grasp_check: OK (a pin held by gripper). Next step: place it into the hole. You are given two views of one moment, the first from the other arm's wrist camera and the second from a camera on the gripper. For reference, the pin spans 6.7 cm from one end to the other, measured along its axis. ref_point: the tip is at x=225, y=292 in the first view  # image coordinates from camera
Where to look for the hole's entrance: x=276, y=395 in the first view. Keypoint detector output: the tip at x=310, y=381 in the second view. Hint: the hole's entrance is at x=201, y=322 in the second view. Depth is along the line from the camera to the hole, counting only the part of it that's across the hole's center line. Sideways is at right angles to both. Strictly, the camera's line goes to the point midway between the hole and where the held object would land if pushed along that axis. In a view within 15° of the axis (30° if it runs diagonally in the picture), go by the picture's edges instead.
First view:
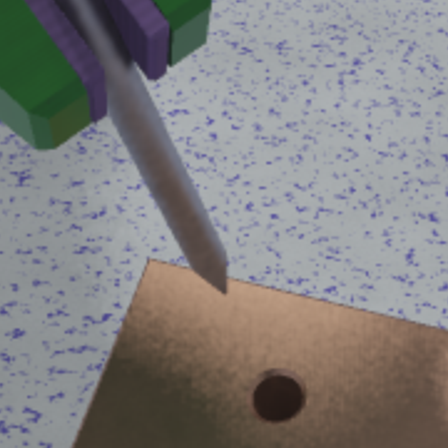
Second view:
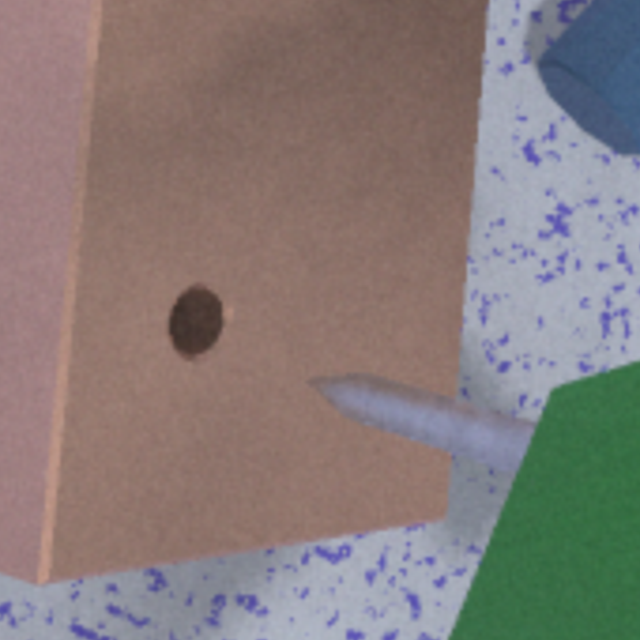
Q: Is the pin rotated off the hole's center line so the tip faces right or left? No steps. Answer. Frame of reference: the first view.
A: right

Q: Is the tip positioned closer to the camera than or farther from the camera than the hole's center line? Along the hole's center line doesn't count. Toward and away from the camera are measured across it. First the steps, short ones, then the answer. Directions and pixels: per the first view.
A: The first view: tip at x=225, y=292, hole at x=276, y=395
The second view: tip at x=310, y=381, hole at x=201, y=322
Let g be the gap along the axis, d the offset away from the first view's camera, and s the offset to the right in the first view
s ≈ -0.8 mm
In the first view it looks 11.7 mm out along the axis: 0.49 g + 0.87 d = 11.7
In the second view it looks 9.4 mm out along the axis: 0.62 g - 0.52 d - 0.59 s = 9.4
Solving: g = 17.4 mm, d = 3.6 mm
So: farther

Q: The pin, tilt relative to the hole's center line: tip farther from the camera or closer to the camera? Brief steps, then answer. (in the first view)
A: If it were straight, the pin would be seen about 34° from end-on
It's seen about 37° from end-on
Its rear end leans 37 - 34 = 3° farther from the camera, so its tip points closer to the camera
So: closer

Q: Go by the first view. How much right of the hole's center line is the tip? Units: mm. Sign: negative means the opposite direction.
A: -0.8
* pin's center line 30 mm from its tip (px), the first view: x=120, y=88
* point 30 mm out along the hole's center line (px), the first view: x=215, y=247
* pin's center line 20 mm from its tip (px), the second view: x=485, y=435
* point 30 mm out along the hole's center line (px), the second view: x=443, y=363
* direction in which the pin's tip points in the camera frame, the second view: [-0.79, -0.10, 0.61]
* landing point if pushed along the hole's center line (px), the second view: x=177, y=355
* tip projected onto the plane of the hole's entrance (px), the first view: x=259, y=373

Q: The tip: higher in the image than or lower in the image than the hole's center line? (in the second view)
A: lower

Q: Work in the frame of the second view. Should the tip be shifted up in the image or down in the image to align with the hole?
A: up
